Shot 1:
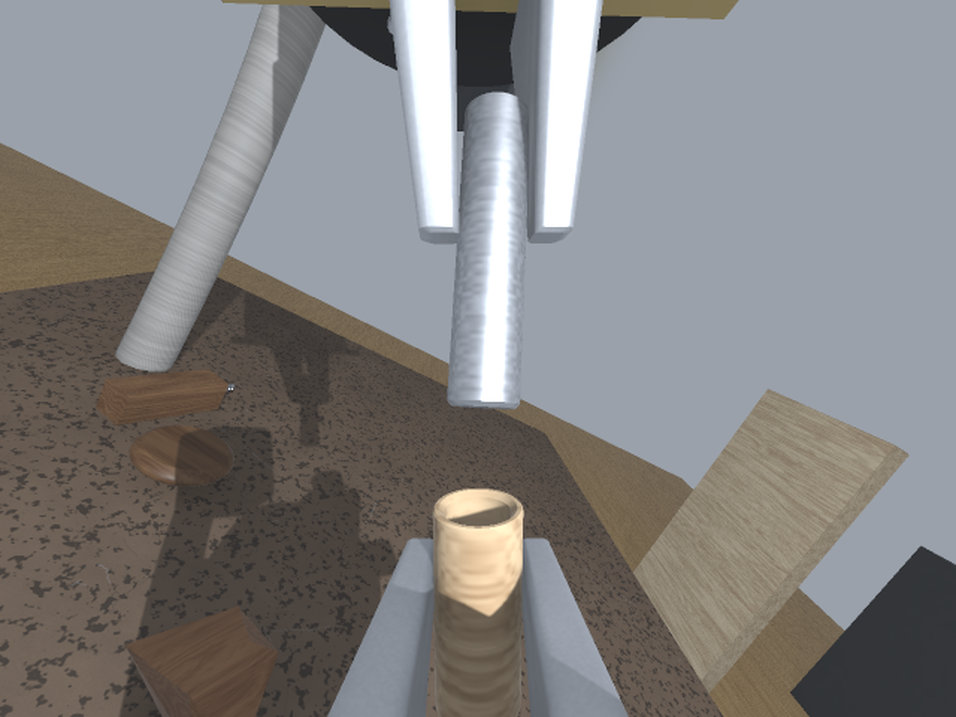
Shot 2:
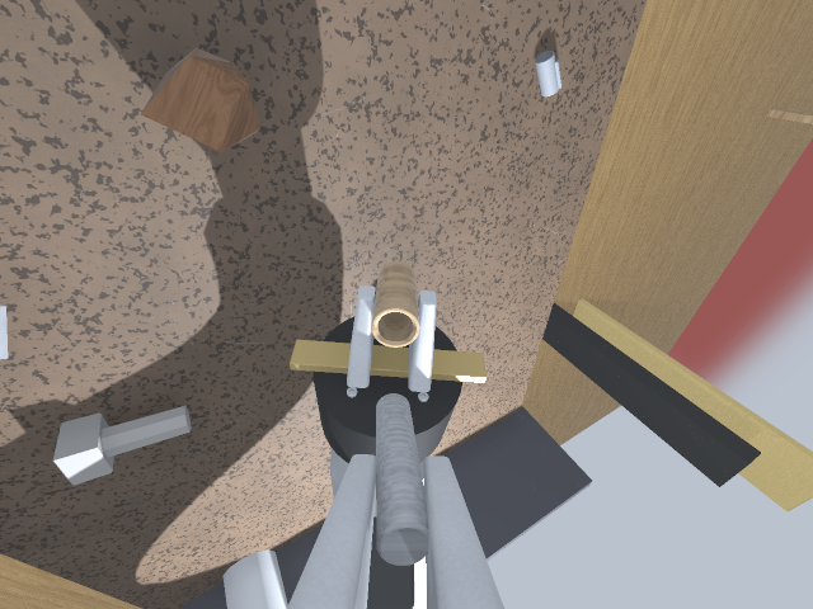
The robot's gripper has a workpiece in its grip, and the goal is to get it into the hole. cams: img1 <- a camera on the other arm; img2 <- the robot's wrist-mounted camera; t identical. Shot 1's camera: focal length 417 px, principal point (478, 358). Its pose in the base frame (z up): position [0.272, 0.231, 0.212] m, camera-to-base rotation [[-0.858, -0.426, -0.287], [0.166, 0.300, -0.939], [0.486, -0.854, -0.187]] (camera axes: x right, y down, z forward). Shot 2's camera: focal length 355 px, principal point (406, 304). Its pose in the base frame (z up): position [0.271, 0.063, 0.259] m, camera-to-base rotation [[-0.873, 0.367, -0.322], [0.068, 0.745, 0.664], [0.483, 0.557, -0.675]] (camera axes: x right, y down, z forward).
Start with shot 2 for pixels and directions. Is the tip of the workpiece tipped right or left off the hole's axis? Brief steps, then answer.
Tip at (392, 407)
50 mm back along its center line: (404, 538)
If it were straight, that would be at (387, 576)
The difference has a component of 15.1 px right
At about 4.6 px/mm, that's 15.1 / 4.6 = 3.3 mm
Its tail end leans asin(3.3 / 50) = 4° that way, so its tip points left
Answer: left
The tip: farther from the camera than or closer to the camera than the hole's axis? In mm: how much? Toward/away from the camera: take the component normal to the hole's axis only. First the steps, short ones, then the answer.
Shot 2: tip at (392, 407), hole at (395, 328)
Shot 1: tip at (483, 407), hole at (477, 506)
Let g be the gap along the axis, d the offset away from shot 2's camera, and s the offset to the right in shot 2
s ≈ -0.1 mm
In shot 2 it looks 27.1 mm out along the axis: 0.56 g + 0.83 d = 27.1
In shot 1 it looks 14.9 mm out along the axis: 0.9 g - 0.44 d + 0.02 s = 14.9
Solving: g = 24.5 mm, d = 16.2 mm
Answer: farther, 16.2 mm
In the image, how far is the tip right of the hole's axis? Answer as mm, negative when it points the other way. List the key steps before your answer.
Tip at (392, 407), hole at (395, 328)
Gap along the axis ≈ 24.4 mm
Pushed straight in, it lands at (394, 361)
Its miss has a component of 0.2 px left
Scale that way ≈ 2.54 px/mm
Offset = 0.2 / 2.54 = 0.1 mm
Answer: -0.1
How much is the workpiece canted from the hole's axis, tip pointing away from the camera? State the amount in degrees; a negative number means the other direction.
+15
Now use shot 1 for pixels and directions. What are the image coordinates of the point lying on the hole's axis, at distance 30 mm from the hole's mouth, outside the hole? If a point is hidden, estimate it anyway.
(477, 360)
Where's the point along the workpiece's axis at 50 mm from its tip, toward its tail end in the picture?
(497, 123)
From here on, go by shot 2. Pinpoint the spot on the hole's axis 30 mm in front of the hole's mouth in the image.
(393, 383)
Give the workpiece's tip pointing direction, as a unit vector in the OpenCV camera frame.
[-0.09, -0.28, 0.96]
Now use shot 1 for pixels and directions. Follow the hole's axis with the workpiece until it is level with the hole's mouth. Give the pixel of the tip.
(483, 551)
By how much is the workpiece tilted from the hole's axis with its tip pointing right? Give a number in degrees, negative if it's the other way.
-3
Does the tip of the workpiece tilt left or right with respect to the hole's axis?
left
